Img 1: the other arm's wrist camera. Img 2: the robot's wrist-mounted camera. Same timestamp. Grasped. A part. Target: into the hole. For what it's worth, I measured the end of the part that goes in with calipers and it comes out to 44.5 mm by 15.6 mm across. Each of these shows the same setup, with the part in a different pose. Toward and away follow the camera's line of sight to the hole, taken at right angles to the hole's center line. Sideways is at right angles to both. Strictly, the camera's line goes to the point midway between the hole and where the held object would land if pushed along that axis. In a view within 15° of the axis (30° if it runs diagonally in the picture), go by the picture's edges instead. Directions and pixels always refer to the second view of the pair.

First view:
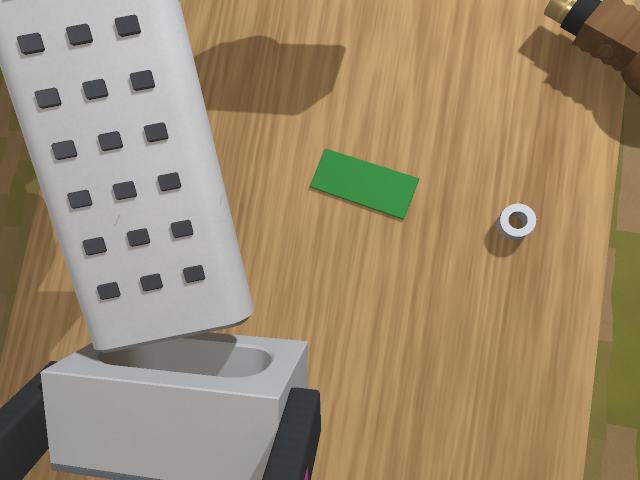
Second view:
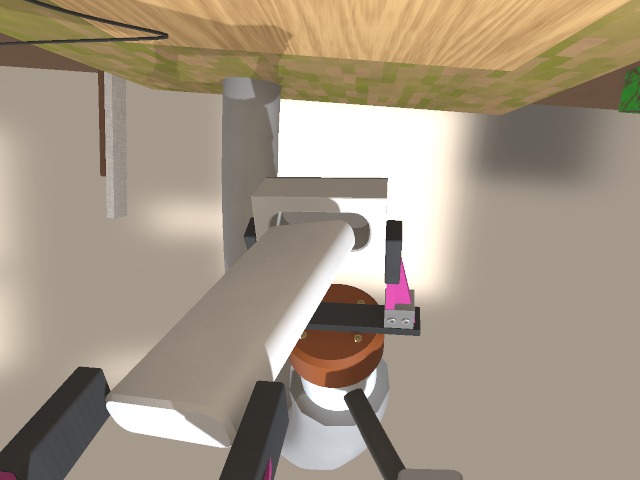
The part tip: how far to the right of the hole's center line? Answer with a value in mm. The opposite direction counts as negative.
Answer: -3

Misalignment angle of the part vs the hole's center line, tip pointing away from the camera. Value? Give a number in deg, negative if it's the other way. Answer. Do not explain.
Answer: -7

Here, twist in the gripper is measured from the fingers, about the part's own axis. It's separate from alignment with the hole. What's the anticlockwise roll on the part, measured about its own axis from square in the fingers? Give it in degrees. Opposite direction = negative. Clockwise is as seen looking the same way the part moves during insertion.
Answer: 13

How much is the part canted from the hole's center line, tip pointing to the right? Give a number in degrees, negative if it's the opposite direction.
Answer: 10
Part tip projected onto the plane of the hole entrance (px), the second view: (312, 230)
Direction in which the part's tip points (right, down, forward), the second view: [0.34, -0.50, 0.79]
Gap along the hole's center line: 7 mm

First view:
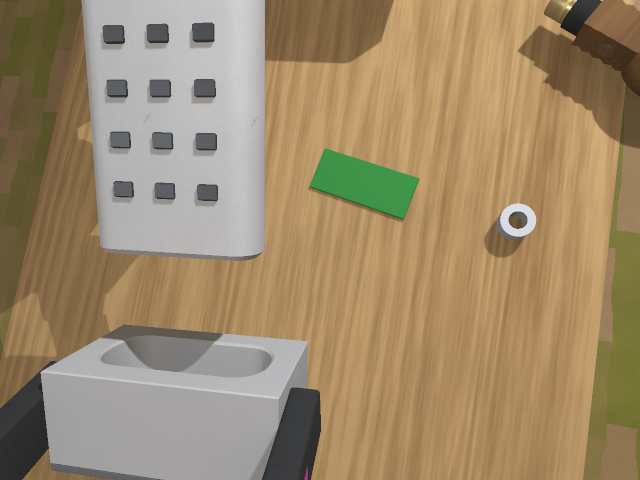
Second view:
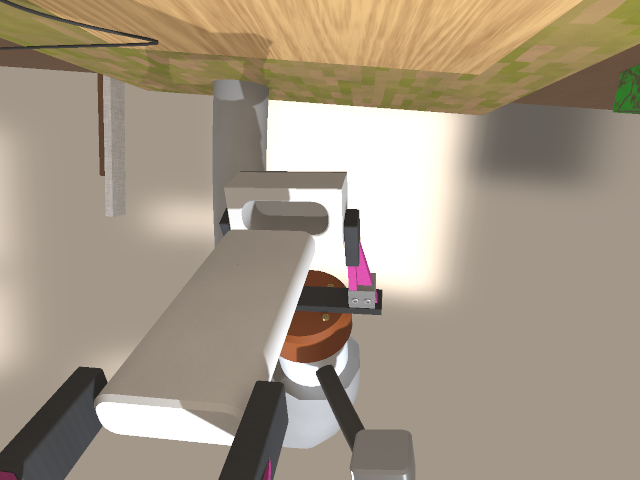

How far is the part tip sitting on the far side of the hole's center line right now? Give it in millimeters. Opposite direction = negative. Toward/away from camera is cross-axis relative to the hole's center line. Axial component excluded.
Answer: 0

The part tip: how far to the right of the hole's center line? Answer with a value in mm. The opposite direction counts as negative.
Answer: 0

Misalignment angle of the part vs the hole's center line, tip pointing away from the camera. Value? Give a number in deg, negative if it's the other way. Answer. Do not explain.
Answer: 0

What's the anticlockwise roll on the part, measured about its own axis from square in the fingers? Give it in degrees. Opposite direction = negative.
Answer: 0

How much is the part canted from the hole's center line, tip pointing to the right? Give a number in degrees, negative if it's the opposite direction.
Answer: 0
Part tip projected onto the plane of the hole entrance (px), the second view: (284, 218)
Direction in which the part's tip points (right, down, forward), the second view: [0.14, -0.47, 0.87]
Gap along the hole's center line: 30 mm

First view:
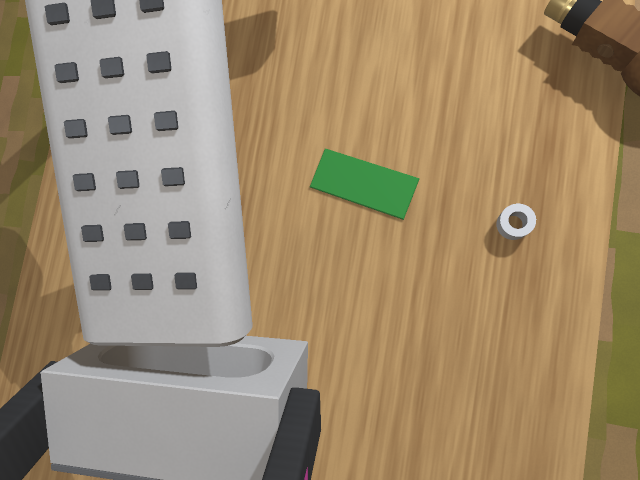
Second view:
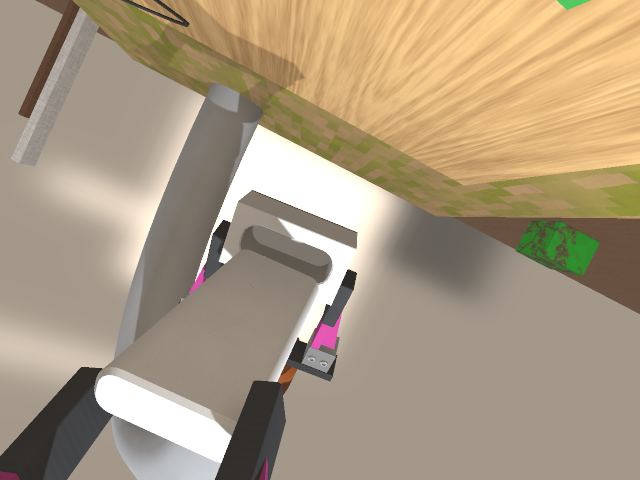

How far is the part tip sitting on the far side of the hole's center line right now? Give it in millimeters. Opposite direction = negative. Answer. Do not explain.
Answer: 8

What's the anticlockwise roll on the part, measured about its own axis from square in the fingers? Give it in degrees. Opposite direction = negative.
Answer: -23

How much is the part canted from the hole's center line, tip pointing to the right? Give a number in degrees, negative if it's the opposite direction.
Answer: 5
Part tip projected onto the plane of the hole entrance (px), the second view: (279, 269)
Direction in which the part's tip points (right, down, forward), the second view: [0.16, -0.31, 0.94]
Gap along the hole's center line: 9 mm

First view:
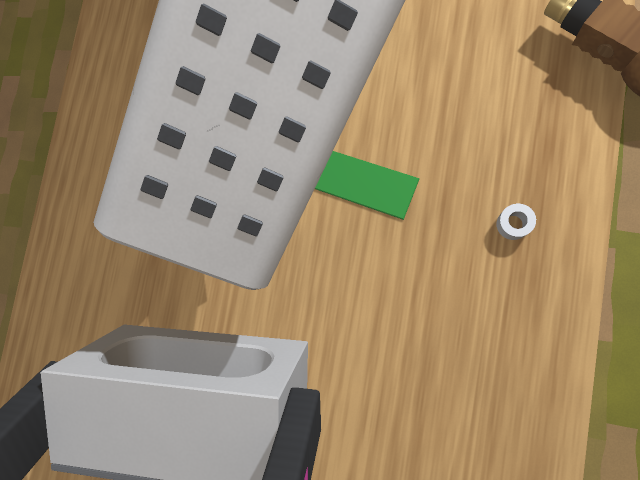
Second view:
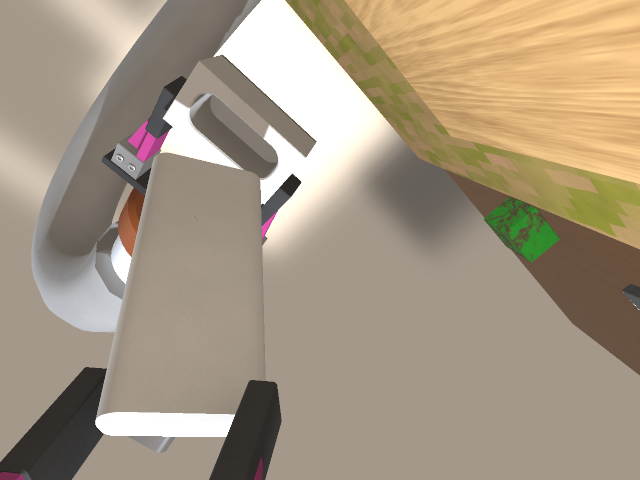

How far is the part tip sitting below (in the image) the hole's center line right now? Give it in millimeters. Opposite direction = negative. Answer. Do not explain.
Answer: 8

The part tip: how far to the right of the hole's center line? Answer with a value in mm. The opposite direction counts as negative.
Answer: -1

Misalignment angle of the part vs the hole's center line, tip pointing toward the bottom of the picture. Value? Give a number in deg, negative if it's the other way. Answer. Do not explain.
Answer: -21

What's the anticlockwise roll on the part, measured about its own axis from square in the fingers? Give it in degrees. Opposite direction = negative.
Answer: -28

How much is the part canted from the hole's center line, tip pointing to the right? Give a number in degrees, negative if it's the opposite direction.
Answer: -15
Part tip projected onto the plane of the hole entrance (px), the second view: (233, 153)
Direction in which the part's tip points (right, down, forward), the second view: [-0.11, -0.77, 0.63]
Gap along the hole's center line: 31 mm

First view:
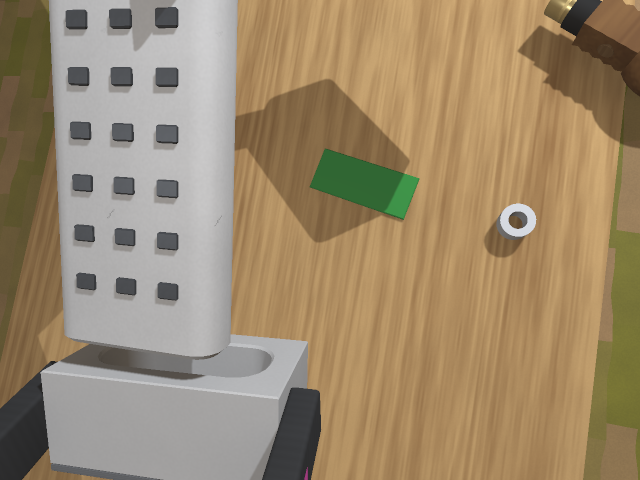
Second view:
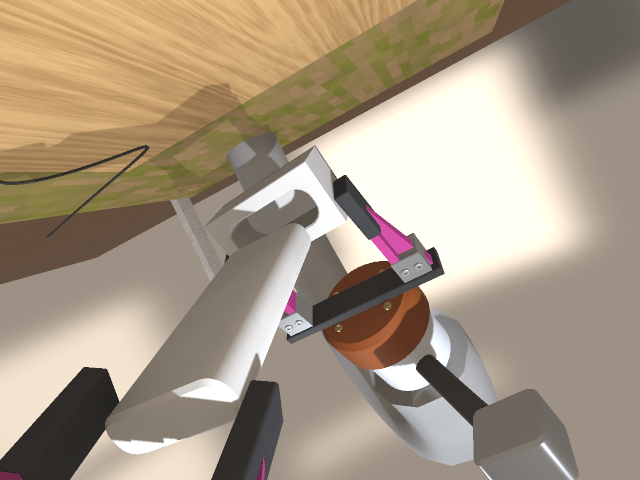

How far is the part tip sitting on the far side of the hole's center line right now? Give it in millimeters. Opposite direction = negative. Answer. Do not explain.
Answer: 10

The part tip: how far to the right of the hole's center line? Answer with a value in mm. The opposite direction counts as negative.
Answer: 5

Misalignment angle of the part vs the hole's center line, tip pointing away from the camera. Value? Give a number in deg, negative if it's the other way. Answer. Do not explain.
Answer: 2

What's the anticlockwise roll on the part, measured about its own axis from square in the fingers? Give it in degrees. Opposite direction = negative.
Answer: 29
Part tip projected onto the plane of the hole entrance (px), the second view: (273, 244)
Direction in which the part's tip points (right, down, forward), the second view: [0.14, -0.44, 0.89]
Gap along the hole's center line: 7 mm

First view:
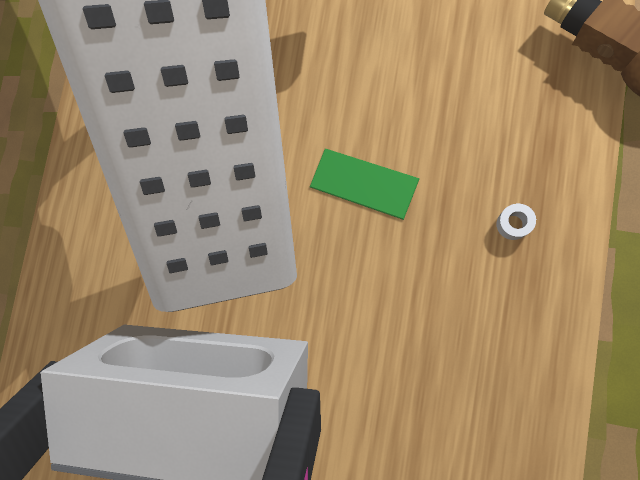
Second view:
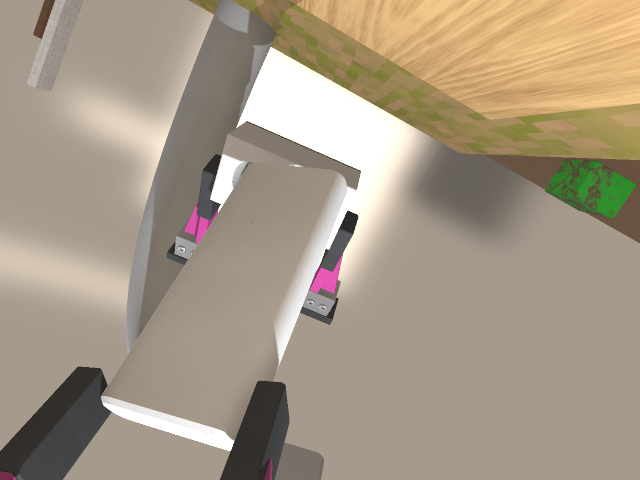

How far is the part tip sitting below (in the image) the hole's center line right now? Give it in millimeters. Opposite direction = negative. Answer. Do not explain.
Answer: -14

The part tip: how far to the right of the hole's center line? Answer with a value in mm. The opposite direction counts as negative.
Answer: 11

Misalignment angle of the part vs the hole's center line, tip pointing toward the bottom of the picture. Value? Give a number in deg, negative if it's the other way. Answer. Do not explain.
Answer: -22

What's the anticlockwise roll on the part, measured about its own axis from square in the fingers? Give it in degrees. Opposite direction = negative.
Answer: 2

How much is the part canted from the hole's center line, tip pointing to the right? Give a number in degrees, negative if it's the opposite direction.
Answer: 9
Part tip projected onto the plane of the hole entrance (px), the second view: (303, 167)
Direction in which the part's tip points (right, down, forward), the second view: [0.29, -0.75, 0.60]
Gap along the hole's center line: 15 mm
